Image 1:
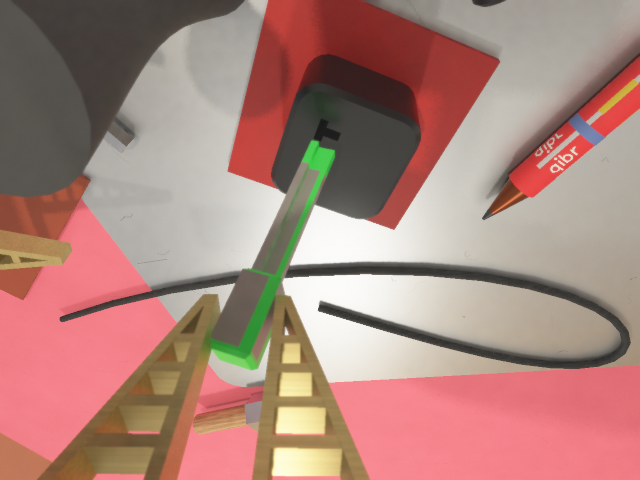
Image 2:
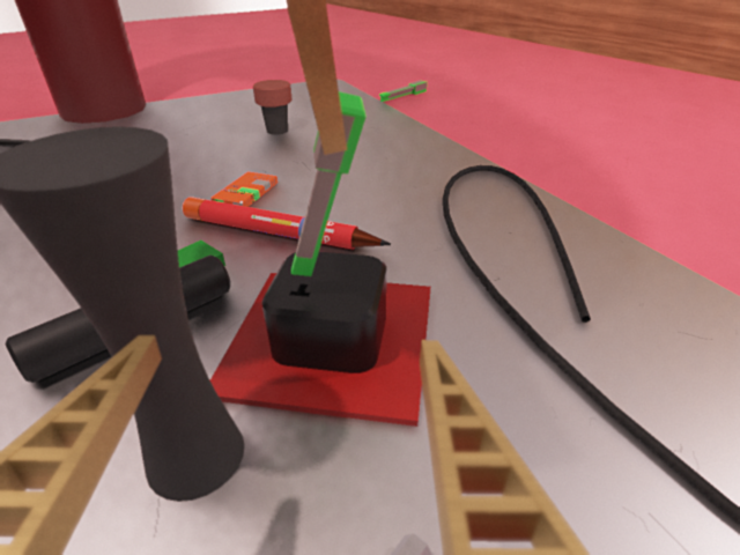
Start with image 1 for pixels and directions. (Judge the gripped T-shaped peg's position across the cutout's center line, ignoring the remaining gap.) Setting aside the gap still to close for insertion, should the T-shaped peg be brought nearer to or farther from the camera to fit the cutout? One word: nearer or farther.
nearer
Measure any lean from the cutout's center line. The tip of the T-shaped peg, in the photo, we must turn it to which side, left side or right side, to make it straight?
left
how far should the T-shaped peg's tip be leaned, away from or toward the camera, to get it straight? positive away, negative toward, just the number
+18°
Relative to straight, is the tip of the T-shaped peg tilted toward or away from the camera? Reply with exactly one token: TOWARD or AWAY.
TOWARD
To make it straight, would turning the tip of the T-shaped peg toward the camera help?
No
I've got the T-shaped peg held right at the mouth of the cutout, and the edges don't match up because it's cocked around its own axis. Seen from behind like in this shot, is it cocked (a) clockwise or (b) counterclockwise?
b
